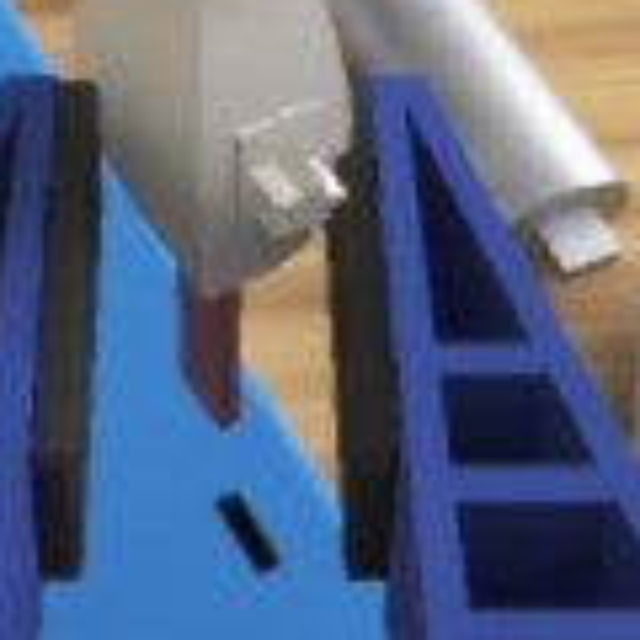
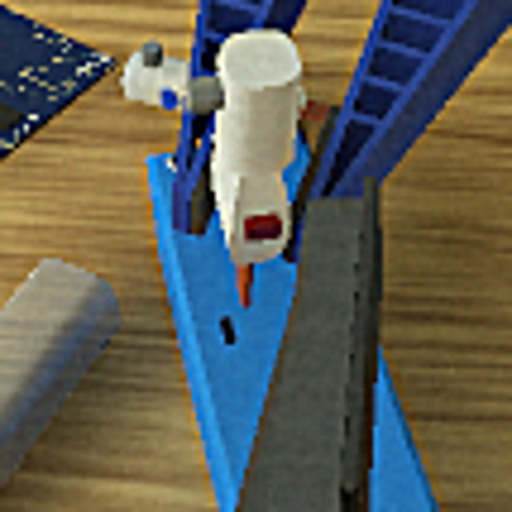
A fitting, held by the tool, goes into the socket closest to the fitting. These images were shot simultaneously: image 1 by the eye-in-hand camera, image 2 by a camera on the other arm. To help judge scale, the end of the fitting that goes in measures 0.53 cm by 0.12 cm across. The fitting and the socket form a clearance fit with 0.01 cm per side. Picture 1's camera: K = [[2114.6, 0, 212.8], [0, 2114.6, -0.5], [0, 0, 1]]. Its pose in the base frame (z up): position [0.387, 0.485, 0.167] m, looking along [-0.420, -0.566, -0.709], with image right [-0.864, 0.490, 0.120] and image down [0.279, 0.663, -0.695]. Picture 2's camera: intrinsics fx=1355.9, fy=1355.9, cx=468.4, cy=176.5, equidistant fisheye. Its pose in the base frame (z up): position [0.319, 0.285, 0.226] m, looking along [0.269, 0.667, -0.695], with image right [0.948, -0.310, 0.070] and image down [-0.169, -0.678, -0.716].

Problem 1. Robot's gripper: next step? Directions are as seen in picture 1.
Tilt the fitting's top 8 degrees right and 3 degrees towards the camera, pivoting on its bottom. Move the fitting 4.2 mm right and 0.9 mm towards the camera. Then slide it straight in.
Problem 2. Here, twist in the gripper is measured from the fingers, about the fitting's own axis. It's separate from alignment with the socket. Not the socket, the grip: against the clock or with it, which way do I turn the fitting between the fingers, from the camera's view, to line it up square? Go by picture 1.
with
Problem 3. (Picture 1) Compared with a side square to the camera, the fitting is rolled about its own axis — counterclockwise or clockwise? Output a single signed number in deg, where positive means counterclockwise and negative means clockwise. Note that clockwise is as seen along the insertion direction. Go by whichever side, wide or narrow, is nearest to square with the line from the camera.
31
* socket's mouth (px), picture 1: (247, 532)
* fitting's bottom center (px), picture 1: (208, 402)
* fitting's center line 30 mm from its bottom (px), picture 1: (208, 33)
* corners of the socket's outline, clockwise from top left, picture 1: (216, 502), (236, 493), (279, 563), (259, 572)
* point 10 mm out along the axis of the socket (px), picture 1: (269, 448)
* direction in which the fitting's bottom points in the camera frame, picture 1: [0.00, 0.76, 0.65]
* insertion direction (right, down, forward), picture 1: [-0.12, 0.69, 0.71]
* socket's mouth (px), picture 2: (228, 330)
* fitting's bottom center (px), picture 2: (243, 296)
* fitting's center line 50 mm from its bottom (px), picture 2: (258, 86)
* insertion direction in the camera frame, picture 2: [-0.07, 0.72, 0.69]
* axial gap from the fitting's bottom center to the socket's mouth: 12.0 mm
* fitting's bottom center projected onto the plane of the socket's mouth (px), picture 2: (247, 342)
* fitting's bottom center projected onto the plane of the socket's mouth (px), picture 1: (186, 505)
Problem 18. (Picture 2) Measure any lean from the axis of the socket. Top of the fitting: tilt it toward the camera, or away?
Away
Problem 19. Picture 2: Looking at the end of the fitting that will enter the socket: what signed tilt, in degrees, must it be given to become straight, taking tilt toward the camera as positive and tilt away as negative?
7°
